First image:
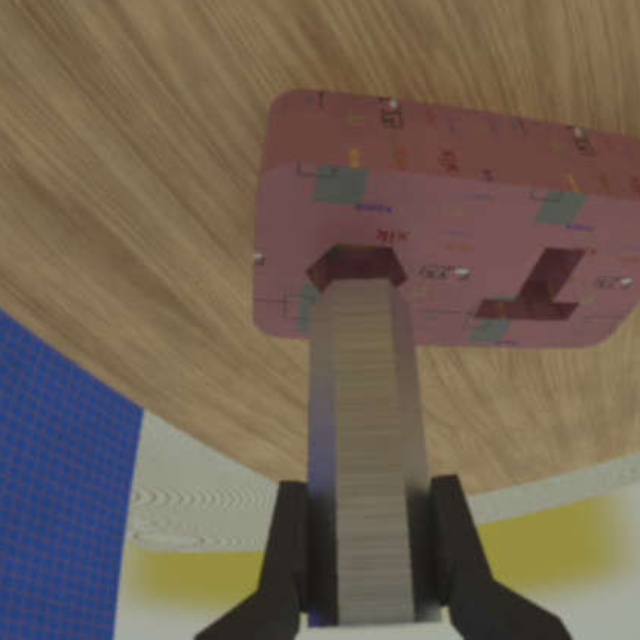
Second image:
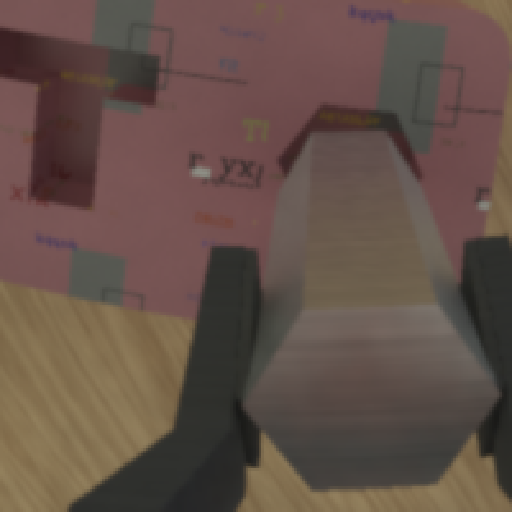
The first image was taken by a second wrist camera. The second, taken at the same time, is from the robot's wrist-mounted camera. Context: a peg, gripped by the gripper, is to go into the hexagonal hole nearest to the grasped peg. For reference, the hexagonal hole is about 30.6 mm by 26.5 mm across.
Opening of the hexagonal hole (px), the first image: [357, 275]
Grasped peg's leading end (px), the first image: [360, 306]
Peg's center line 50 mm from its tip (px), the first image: [368, 483]
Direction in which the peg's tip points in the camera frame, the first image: [-0.03, -0.71, 0.70]
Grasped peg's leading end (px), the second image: [350, 190]
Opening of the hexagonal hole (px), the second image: [350, 169]
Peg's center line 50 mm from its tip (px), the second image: [360, 288]
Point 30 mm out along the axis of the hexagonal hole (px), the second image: [355, 214]
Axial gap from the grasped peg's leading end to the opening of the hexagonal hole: 11.8 mm
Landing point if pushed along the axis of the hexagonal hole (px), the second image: [348, 173]
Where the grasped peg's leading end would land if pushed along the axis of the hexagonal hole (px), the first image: [358, 273]

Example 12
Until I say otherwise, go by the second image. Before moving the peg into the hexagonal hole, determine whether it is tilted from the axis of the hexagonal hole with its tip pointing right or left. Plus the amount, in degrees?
0°

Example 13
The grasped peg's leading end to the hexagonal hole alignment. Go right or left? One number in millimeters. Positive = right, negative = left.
+0.5

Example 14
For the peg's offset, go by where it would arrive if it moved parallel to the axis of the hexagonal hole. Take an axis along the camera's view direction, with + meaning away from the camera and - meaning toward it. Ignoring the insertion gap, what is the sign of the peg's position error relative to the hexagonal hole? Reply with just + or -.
+

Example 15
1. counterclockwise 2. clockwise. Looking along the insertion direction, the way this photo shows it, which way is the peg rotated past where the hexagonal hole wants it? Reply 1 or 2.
1

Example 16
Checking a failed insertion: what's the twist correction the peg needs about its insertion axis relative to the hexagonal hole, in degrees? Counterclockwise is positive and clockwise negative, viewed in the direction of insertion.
-9°
